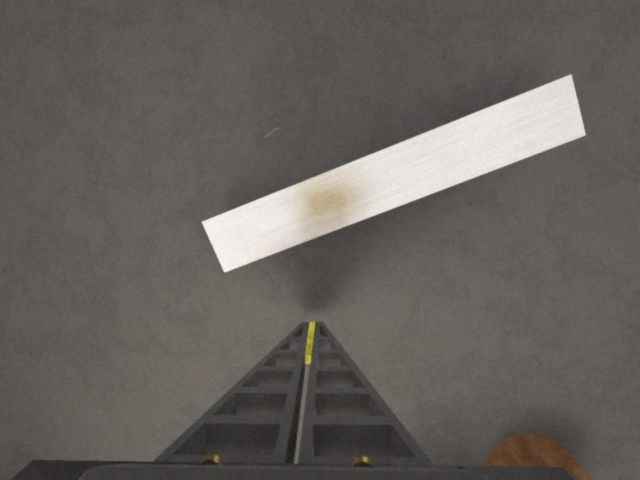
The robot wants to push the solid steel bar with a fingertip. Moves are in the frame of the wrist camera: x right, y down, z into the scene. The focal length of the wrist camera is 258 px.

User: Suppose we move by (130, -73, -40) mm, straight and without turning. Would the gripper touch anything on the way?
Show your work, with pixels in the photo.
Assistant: Path of the gripper's tip: (312, 325) to (596, 193)
Height above the table: 11 mm to 36 mm
Nothing is in the way.
Answer: No.

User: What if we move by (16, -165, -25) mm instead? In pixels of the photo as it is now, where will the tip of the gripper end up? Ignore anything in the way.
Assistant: (341, 19)

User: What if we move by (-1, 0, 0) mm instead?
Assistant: (310, 325)

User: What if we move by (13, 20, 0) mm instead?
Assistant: (334, 358)
